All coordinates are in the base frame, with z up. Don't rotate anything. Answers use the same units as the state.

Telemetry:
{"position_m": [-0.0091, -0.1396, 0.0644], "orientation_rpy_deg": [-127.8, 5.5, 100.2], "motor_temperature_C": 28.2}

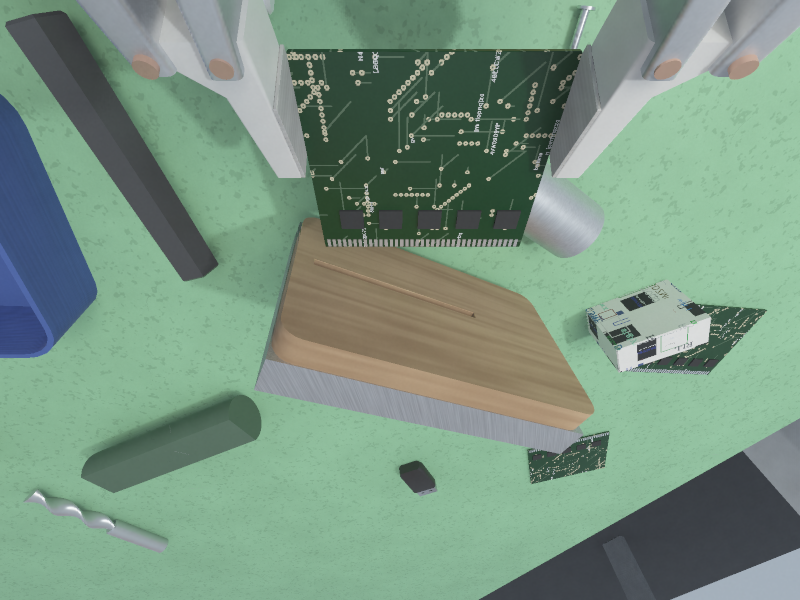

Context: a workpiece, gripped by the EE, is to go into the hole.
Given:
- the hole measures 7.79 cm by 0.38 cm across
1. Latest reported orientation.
[-127.8, 5.5, 100.2]
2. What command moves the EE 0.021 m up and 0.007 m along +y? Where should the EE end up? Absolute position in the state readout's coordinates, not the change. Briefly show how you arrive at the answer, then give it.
Now at [-0.0091, -0.1396, 0.0644]
Move by [0.0000, 0.0070, 0.0210]
x: -0.0091 + 0.0000 = -0.0091
y: -0.1396 + 0.0070 = -0.1326
z: 0.0644 + 0.0210 = 0.0854
=> [-0.0091, -0.1326, 0.0854]
